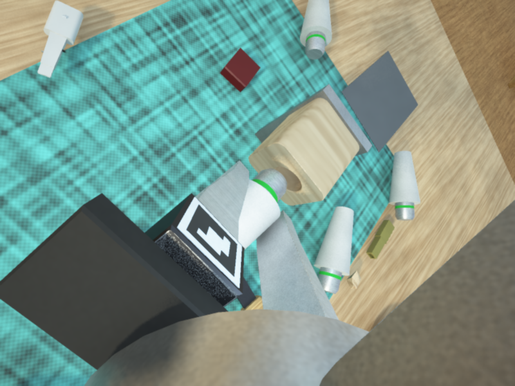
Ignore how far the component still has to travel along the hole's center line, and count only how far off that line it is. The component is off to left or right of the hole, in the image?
Left
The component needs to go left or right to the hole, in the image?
Right
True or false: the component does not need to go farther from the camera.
False
